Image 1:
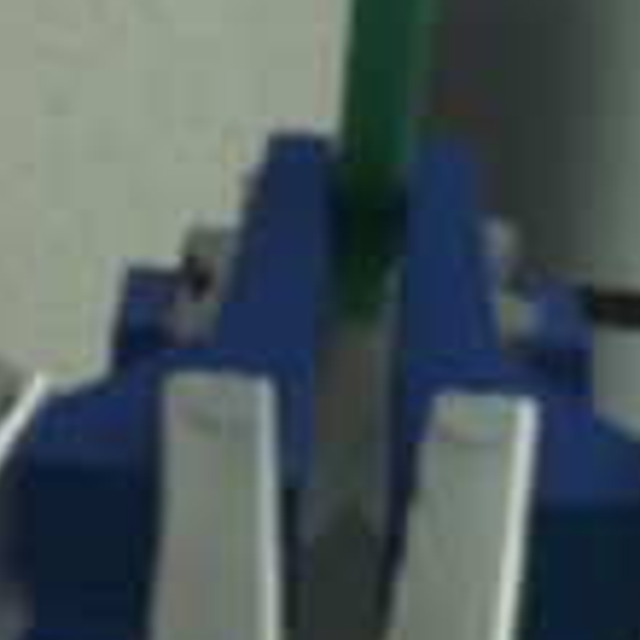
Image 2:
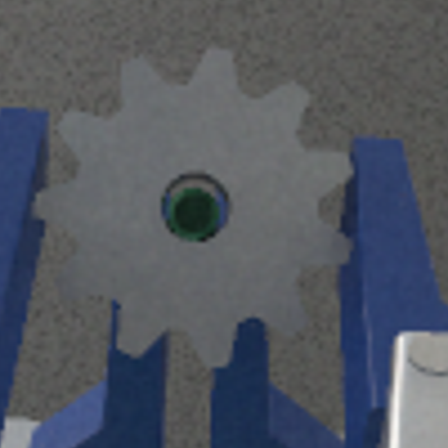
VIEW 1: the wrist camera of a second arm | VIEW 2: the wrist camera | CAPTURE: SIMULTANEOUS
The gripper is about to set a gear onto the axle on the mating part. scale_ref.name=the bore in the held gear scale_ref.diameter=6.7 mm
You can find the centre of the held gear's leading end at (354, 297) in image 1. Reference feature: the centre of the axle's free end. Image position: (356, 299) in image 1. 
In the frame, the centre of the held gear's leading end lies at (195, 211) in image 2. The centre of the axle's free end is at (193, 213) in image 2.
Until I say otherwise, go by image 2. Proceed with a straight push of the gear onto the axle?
Yes. It's lined up and straight, so slide it straight on.
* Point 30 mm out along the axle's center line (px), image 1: (338, 455)
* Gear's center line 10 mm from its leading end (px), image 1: (348, 355)
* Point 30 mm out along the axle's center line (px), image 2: (194, 205)
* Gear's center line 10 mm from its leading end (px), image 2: (195, 208)
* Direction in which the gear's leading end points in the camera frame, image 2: [-0.02, 0.13, 0.99]
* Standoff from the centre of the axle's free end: 0 mm
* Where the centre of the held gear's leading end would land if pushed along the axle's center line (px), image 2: (195, 211)
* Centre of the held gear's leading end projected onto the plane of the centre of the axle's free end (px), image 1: (354, 296)
